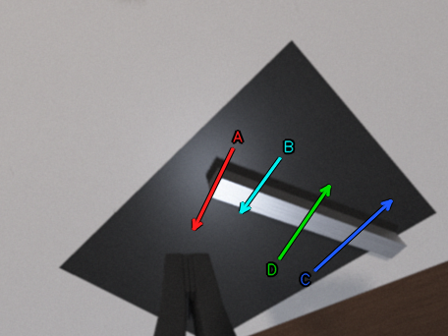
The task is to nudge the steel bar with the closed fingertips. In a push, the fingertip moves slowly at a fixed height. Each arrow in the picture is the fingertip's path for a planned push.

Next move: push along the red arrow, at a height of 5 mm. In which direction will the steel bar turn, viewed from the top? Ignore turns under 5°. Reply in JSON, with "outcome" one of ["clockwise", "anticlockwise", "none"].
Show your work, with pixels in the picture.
The push goes from (232, 149) to (194, 228).
In the picture, it goes mostly down.
The center of mass is at (311, 216).
The push's line passes left of the center of mass.
Pushing down, left of the center of mass, turns it counterclockwise.
Answer: {"outcome": "anticlockwise"}
